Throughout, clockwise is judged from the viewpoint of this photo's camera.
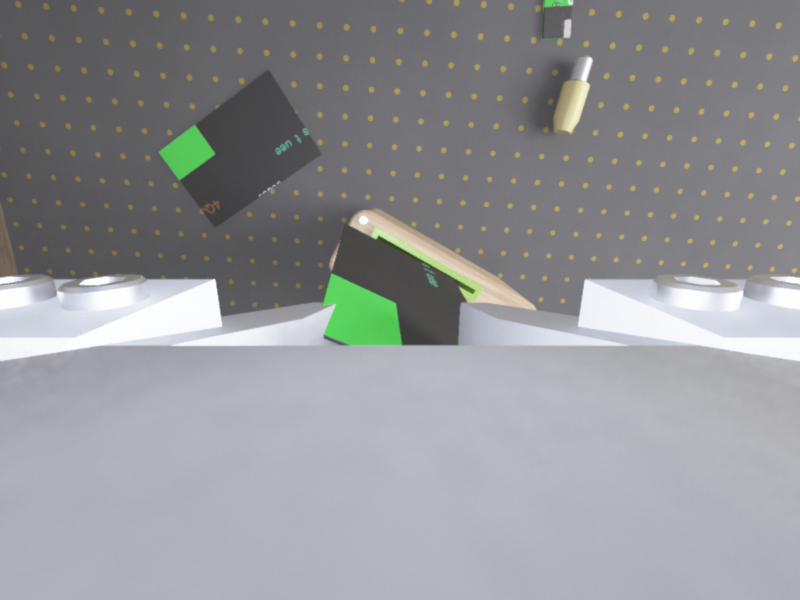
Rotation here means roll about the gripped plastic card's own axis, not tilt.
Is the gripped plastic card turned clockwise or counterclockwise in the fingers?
Clockwise
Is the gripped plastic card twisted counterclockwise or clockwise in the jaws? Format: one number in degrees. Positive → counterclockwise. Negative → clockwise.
-29
